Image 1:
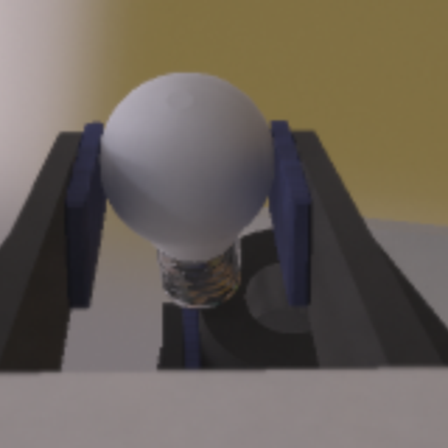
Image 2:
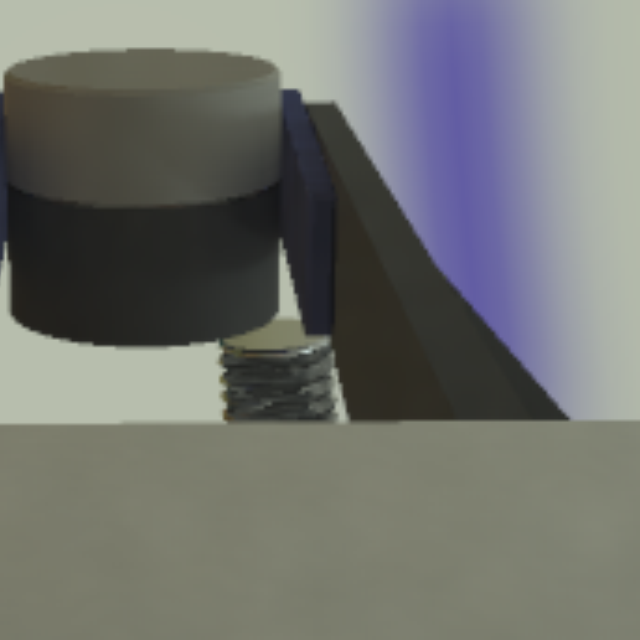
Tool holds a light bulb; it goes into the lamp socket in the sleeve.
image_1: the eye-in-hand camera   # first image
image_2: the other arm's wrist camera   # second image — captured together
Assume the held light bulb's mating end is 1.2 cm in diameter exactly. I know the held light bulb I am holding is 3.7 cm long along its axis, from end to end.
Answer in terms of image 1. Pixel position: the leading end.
[201, 278]
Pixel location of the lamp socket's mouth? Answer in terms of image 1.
[290, 297]
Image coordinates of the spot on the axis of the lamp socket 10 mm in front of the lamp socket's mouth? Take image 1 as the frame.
[294, 254]
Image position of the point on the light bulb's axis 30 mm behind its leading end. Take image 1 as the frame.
[184, 140]
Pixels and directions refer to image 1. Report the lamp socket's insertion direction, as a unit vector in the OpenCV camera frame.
[0.00, 0.64, 0.76]
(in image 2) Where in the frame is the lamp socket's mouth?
[144, 305]
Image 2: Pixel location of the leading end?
[274, 333]
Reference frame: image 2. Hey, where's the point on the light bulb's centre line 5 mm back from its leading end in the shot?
[277, 381]
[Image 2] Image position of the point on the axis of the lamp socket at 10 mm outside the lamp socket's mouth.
[145, 400]
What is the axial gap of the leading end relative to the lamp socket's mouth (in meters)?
0.0034 m
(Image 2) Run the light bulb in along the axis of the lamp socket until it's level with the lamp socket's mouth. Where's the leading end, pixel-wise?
[274, 301]
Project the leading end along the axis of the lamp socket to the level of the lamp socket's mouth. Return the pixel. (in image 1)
[201, 292]
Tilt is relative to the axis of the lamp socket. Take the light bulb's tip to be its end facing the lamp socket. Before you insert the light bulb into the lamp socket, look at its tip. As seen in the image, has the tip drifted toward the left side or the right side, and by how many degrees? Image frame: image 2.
The left side, 4 degrees
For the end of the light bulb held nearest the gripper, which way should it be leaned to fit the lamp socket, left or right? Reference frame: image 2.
left
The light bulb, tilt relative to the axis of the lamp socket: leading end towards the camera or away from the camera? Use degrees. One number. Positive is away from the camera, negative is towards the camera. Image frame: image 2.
1
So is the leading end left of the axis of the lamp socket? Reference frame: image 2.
no
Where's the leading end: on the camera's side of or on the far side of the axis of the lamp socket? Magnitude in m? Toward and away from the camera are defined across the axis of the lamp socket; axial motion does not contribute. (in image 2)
far side, 0.0017 m
